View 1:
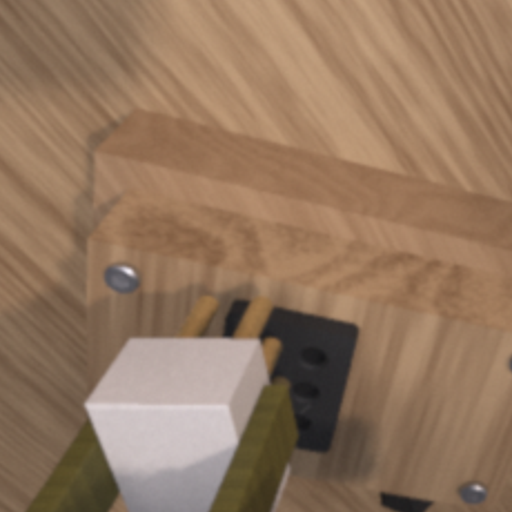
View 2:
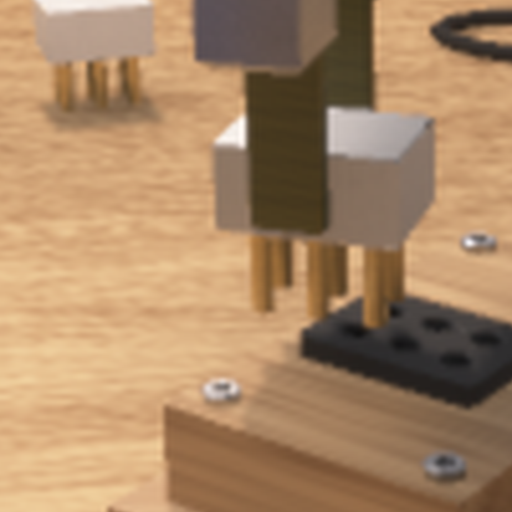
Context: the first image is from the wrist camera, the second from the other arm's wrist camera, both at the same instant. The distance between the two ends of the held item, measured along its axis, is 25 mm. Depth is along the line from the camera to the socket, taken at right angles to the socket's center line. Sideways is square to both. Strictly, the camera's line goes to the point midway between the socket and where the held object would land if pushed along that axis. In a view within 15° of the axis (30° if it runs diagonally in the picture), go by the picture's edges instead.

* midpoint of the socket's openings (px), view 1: [280, 387]
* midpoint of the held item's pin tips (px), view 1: [245, 345]
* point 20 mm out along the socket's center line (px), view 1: [244, 489]
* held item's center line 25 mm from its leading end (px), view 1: [179, 478]
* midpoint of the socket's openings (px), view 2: [422, 333]
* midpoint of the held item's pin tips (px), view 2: [328, 303]
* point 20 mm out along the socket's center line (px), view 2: [426, 195]
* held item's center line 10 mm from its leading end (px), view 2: [327, 235]
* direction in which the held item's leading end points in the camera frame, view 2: [0.02, 0.87, 0.49]
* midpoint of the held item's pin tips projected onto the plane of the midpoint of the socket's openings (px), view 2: [328, 327]
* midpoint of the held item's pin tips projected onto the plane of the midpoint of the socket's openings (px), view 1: [252, 329]

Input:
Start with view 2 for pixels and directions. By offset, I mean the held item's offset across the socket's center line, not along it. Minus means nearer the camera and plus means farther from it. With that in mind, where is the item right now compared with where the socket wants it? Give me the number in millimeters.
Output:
+1.4 mm

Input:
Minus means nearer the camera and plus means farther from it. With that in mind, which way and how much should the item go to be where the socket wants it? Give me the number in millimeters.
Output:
-1.4 mm

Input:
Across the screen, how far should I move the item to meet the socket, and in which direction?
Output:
12.8 mm to the right

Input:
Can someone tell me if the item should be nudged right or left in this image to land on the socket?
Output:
It should be nudged right.

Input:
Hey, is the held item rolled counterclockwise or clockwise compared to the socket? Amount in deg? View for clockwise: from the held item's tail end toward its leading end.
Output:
counterclockwise, 17 degrees

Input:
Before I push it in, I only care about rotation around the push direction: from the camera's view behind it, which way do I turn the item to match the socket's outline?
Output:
Clockwise

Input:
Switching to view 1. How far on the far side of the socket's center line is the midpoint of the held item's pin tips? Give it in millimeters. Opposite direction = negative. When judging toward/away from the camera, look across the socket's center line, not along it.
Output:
-10.5

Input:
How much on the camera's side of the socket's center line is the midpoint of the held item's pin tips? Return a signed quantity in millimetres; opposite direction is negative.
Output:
10.5
